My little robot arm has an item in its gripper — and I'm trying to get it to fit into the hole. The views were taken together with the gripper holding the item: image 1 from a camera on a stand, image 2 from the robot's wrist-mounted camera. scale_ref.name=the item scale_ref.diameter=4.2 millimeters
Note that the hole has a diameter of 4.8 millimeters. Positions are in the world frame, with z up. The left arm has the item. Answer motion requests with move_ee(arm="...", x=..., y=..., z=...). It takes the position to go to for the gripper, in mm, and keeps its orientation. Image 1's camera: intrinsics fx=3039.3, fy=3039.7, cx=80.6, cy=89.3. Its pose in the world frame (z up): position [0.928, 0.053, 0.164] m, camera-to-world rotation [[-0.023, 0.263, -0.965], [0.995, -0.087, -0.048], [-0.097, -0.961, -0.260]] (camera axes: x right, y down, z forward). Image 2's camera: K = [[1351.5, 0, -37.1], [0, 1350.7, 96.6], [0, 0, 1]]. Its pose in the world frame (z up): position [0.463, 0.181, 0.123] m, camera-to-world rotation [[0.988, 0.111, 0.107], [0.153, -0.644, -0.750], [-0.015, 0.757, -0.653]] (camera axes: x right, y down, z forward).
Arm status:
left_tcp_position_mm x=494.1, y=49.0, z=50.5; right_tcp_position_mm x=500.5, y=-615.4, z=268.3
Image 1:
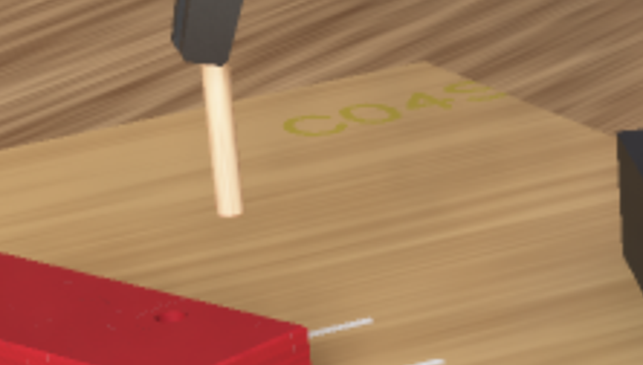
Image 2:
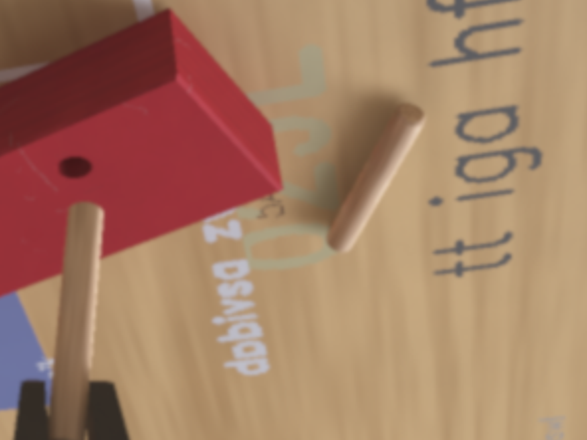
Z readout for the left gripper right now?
50.5
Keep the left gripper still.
move_ee(arm="left", x=494.1, y=49.0, z=50.5)
